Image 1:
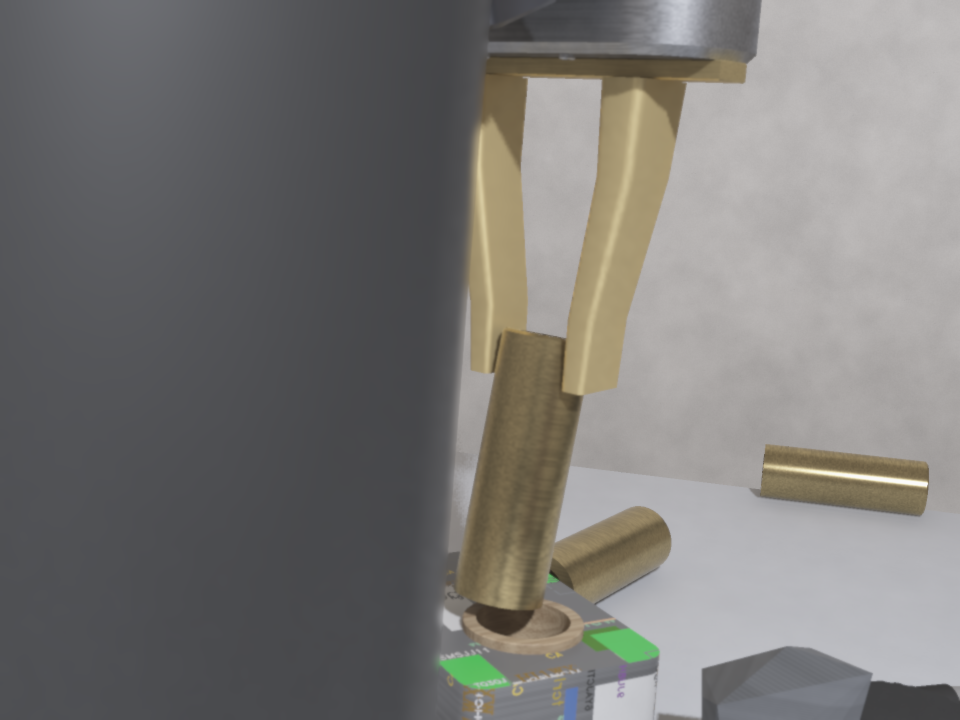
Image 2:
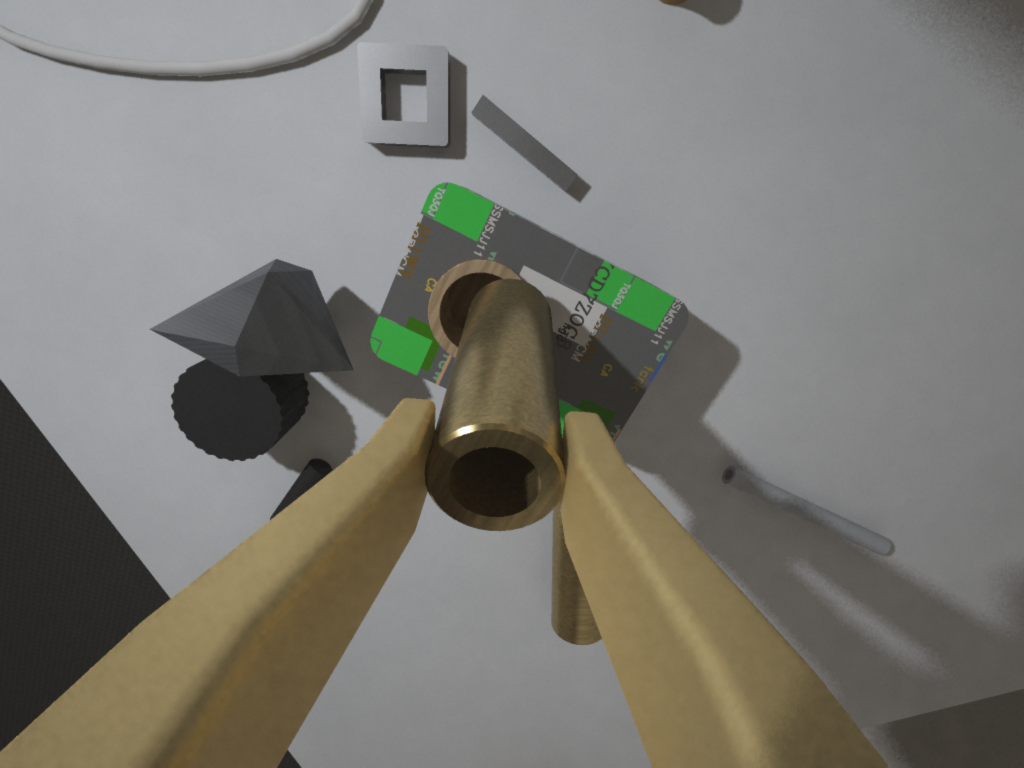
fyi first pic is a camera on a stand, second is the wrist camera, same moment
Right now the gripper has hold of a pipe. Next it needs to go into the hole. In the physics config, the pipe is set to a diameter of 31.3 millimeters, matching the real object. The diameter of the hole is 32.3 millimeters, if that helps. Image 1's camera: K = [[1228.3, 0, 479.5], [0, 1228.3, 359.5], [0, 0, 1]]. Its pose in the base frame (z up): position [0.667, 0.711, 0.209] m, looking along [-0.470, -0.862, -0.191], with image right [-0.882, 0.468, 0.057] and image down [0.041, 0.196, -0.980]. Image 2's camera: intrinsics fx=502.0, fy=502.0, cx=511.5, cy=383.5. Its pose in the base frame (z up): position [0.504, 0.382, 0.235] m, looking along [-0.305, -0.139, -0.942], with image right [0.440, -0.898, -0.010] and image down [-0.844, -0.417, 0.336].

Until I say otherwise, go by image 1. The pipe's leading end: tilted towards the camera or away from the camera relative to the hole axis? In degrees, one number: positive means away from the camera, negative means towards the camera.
-8.5

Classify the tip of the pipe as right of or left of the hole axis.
Left

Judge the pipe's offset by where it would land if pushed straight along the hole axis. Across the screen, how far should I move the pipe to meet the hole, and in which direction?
9.1 mm to the right

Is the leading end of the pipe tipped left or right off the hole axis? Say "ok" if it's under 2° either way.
Left

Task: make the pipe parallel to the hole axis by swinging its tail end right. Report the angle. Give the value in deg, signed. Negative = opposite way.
-7.2

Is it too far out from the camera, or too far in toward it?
Too far out from the camera, 6.4 mm.

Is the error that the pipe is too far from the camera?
Yes
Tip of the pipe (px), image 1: (498, 595)
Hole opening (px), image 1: (523, 619)
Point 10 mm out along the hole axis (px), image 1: (525, 591)
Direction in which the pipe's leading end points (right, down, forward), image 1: [-0.19, 0.98, 0.05]
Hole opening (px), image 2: (481, 314)
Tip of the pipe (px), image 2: (510, 318)
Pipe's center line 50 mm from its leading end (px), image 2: (503, 387)
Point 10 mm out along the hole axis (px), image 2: (479, 320)
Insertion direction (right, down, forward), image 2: [0.01, -0.34, 0.94]
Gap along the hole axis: 5.0 mm
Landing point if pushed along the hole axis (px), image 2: (510, 316)
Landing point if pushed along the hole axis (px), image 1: (497, 609)

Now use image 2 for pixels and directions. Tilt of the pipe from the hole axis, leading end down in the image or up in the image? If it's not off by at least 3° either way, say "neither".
Up

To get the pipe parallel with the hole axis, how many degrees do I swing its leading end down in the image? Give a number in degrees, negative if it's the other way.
11.1
